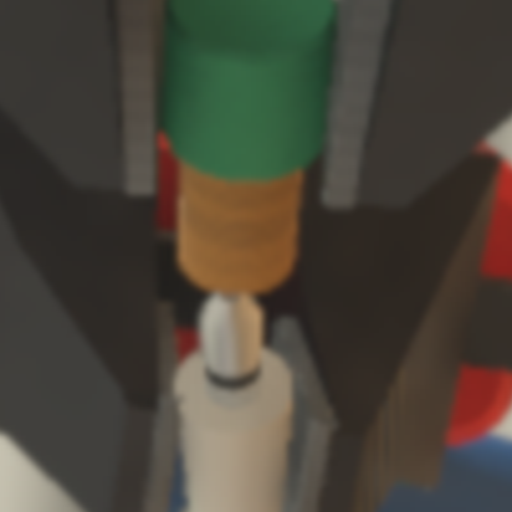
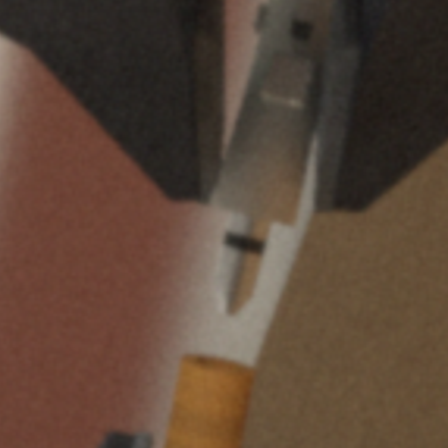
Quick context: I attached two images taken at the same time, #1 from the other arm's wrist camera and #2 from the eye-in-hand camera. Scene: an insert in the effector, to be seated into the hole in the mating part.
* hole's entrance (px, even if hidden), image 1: [236, 253]
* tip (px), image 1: [230, 293]
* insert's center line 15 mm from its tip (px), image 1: [234, 413]
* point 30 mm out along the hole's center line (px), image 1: [221, 489]
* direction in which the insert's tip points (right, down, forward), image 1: [-0.02, -0.71, -0.70]
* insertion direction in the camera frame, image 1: [0.04, -0.71, -0.71]
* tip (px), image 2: [226, 313]
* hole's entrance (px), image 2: [218, 364]
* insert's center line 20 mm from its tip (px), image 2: [271, 142]
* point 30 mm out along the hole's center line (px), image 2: [268, 107]
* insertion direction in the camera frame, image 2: [-0.19, 0.98, 0.06]
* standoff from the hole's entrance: 6.2 mm
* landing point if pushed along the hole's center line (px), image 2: [215, 366]
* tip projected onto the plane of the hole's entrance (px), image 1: [233, 238]
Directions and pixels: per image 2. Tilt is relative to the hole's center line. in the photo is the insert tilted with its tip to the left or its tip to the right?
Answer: left
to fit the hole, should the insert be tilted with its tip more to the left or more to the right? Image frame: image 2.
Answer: right
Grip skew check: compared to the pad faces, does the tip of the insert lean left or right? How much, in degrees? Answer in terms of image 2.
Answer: 11° left
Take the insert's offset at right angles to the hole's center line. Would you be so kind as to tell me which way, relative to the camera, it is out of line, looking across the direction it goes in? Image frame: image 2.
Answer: Toward the camera
